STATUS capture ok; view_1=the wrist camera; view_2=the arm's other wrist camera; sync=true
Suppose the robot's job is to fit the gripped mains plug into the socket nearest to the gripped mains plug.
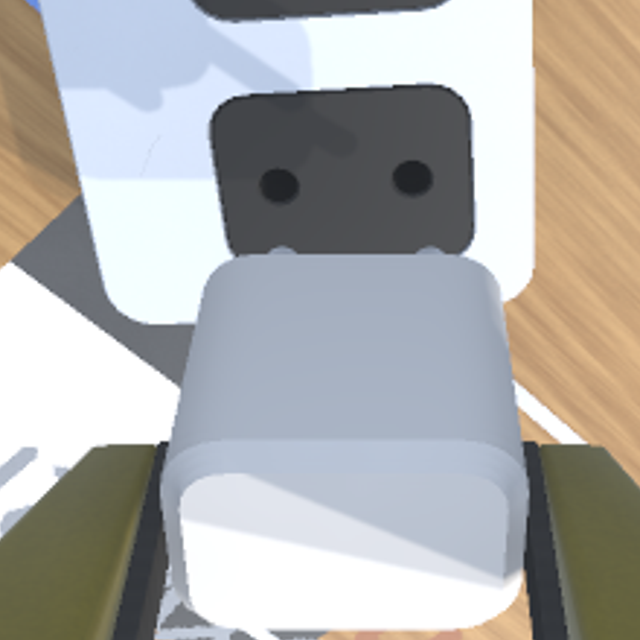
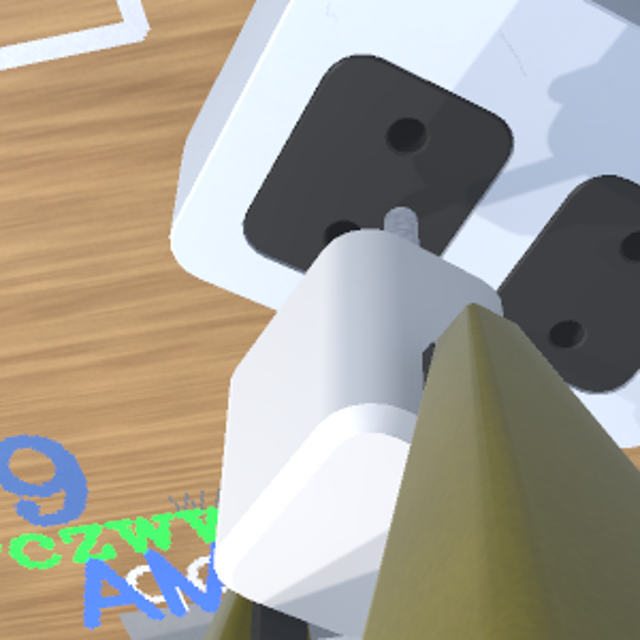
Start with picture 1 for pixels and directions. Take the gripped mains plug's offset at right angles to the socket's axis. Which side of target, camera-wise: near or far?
Far.
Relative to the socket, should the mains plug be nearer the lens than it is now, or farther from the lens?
Nearer
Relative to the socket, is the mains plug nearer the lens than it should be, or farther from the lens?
Farther
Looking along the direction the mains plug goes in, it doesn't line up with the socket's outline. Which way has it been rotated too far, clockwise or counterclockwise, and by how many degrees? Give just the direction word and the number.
clockwise 4
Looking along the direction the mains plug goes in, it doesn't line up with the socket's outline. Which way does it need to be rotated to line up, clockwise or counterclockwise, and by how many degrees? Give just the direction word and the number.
counterclockwise 4
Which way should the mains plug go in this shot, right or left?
It should go left.
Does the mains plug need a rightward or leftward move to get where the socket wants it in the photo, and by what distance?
Leftward, 2.0 mm
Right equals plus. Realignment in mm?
-2.0 mm
